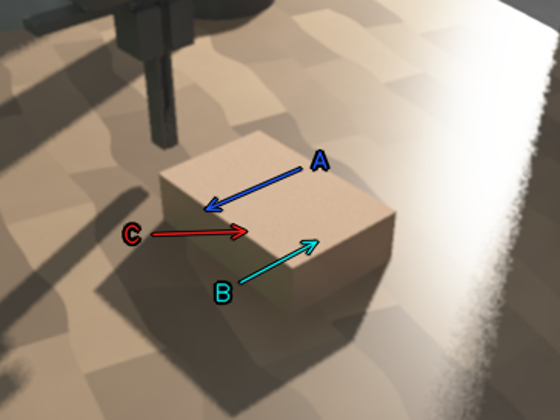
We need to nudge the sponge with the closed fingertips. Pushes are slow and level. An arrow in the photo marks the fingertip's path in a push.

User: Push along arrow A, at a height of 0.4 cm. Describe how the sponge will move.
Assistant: It slides, and turns counterclockwise by about 40° (seen from above).
